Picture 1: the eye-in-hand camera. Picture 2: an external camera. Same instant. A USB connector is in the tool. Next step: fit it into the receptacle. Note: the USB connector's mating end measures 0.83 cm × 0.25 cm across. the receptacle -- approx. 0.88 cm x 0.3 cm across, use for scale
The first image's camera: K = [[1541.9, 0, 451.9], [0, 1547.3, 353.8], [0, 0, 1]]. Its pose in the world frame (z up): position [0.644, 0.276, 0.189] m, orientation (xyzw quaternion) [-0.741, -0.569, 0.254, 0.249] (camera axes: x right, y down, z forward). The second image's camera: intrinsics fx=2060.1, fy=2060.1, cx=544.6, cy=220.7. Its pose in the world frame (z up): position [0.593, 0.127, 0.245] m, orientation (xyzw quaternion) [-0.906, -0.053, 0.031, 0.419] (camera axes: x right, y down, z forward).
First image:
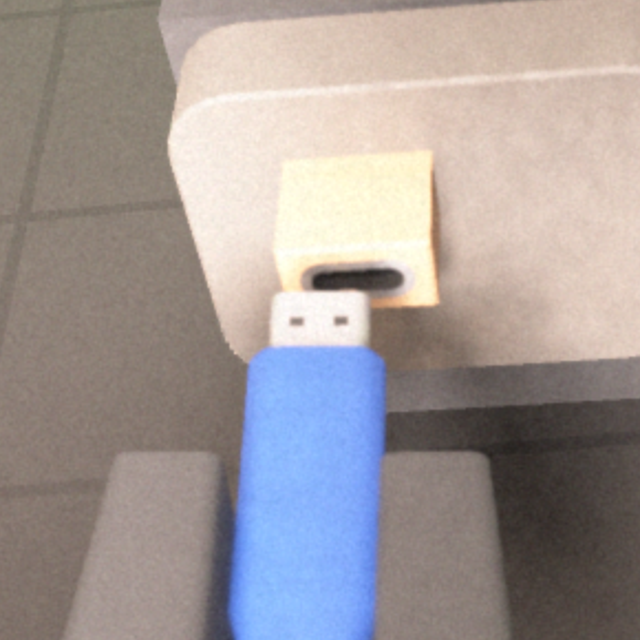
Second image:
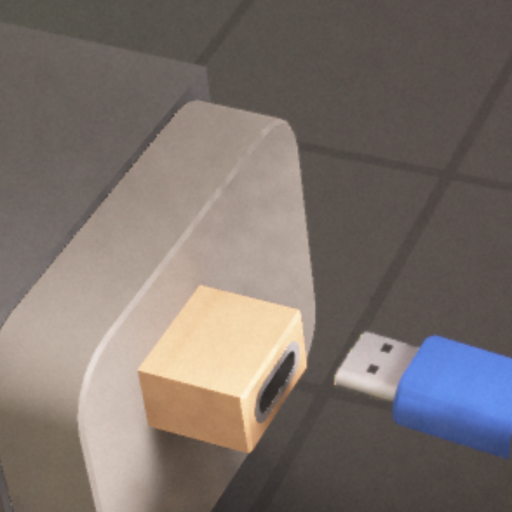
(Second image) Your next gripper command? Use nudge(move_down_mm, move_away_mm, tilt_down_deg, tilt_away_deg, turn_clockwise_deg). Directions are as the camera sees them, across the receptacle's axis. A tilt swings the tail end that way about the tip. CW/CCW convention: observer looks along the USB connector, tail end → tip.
nudge(4.3, 7.0, -3, -4, -5)
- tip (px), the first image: (321, 299)
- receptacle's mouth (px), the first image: (357, 280)
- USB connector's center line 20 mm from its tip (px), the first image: (311, 502)
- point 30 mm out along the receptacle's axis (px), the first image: (341, 550)
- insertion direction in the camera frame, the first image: [0.00, -0.75, 0.66]
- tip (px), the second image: (349, 358)
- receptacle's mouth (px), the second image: (277, 381)
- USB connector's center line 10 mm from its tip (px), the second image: (439, 386)
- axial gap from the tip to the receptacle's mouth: 9.9 mm
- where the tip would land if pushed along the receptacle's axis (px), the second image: (263, 336)
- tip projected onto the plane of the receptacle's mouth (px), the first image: (328, 218)
